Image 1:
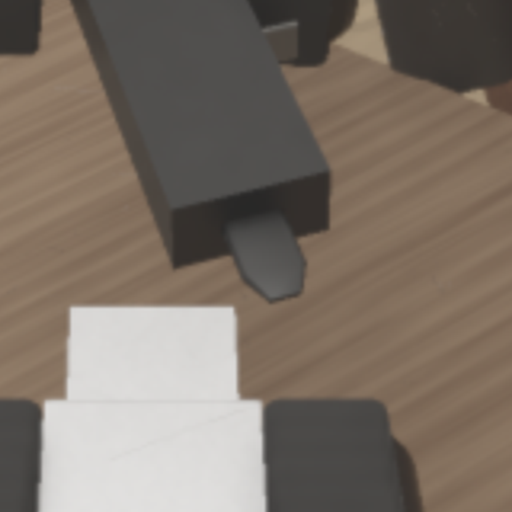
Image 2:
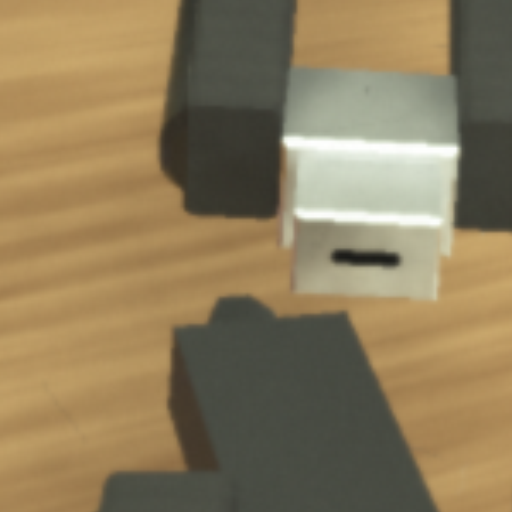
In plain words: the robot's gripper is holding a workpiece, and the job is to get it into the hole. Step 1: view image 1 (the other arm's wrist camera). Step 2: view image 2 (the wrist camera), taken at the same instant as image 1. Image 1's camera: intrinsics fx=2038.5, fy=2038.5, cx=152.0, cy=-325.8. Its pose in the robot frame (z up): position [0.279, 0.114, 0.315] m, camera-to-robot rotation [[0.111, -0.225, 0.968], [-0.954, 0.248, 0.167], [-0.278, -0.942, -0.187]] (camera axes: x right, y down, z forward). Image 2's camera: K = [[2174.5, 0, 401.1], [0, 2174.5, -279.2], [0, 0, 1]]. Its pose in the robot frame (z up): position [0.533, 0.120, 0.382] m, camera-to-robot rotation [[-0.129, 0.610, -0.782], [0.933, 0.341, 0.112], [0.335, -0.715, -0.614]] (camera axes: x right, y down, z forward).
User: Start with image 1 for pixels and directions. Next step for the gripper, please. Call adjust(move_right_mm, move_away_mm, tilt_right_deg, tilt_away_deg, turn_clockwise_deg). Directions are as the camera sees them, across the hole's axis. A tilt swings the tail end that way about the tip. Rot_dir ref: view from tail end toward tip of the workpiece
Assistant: adjust(-10.5, -1.8, 16, 0, -2)
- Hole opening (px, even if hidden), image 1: x=152, y=337
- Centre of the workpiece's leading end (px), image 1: x=285, y=297
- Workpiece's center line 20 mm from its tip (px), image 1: x=208, y=121
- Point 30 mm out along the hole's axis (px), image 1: x=152, y=58
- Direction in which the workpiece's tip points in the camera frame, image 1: [0.28, 0.52, -0.81]
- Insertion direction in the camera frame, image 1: [0.00, 0.56, -0.83]
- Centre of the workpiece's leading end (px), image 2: x=234, y=298
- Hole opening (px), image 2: x=365, y=258
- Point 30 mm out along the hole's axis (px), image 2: x=360, y=488
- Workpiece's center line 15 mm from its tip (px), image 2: x=277, y=410
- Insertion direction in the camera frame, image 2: [0.00, -0.30, 0.95]
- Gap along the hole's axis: 5 mm
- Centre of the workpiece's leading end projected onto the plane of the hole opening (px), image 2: x=238, y=266
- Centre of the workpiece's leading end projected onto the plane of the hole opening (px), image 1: x=289, y=348
